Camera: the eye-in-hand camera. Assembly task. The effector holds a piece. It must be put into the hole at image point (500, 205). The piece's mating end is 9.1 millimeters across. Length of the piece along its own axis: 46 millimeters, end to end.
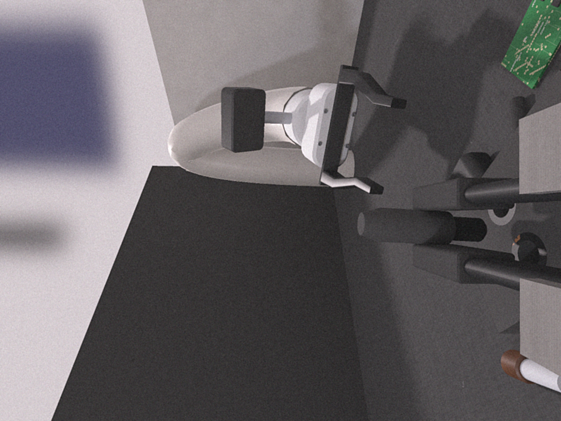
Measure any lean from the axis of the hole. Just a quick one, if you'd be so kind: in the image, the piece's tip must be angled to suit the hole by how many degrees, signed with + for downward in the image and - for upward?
-2°
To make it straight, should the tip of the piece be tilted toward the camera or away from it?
The tip should be tilted 3° toward the camera.
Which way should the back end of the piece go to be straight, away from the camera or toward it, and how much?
Away from the camera, 3 degrees.
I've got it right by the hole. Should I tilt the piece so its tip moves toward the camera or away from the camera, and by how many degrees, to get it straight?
Tip toward the camera, 3°
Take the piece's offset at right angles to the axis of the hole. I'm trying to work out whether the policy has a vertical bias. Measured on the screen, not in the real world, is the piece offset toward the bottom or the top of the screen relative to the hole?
Bottom
